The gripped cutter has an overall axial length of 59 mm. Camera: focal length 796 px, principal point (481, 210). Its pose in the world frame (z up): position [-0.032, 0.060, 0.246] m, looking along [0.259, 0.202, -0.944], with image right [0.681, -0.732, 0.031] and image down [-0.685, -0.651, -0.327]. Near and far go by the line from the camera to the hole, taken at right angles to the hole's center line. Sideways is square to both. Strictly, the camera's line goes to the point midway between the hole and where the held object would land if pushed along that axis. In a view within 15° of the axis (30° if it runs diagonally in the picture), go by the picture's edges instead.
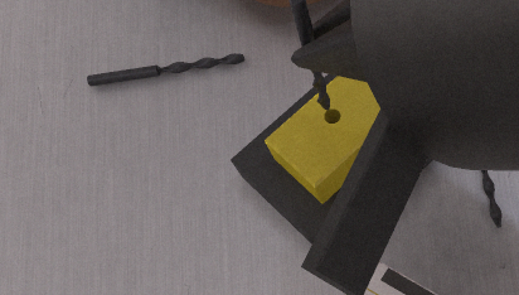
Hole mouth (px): (332, 116)
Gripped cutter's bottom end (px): (324, 105)
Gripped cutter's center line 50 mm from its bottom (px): (302, 17)
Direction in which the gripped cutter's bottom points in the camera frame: [-0.06, 0.35, 0.93]
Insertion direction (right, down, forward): [-0.03, 0.33, 0.94]
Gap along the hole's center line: 0.8 cm
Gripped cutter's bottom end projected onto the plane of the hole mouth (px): (328, 116)
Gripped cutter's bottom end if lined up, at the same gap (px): (328, 105)

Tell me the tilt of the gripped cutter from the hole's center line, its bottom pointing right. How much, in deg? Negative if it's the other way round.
-2

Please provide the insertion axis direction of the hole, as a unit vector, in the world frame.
[0.00, 0.00, -1.00]

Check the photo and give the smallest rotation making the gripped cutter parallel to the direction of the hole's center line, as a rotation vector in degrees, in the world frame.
[0, -2, 0]

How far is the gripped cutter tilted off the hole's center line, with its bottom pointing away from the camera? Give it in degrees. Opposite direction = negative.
-1

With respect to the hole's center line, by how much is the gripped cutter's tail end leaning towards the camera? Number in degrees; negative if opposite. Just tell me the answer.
-1

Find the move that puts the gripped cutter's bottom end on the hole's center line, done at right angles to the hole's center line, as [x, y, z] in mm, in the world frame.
[1.0, -0.9, 0.0]
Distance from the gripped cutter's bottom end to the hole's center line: 0.1 cm
